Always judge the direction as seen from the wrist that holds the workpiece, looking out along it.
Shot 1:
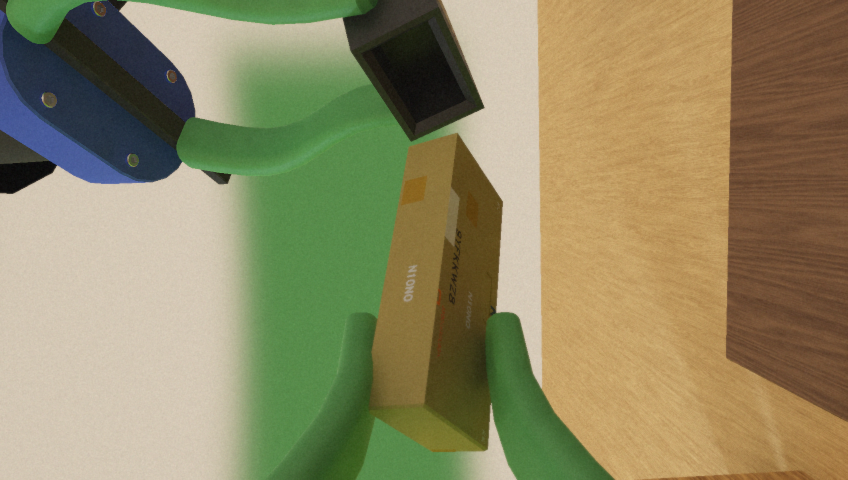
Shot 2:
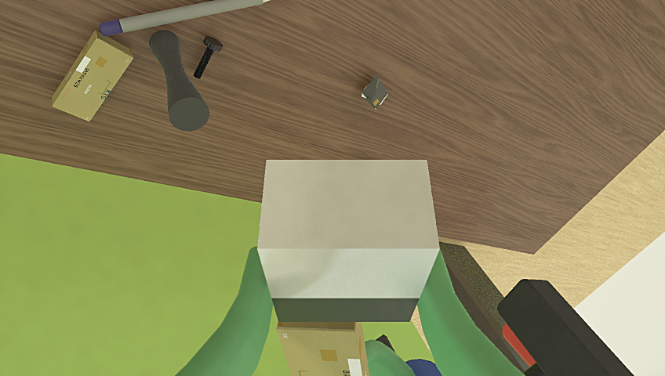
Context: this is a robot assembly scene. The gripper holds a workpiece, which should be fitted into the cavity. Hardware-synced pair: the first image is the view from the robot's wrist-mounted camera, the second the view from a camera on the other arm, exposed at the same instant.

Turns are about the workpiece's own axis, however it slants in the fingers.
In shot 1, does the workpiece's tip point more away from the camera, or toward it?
Away

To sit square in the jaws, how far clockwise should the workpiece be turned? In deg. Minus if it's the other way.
29
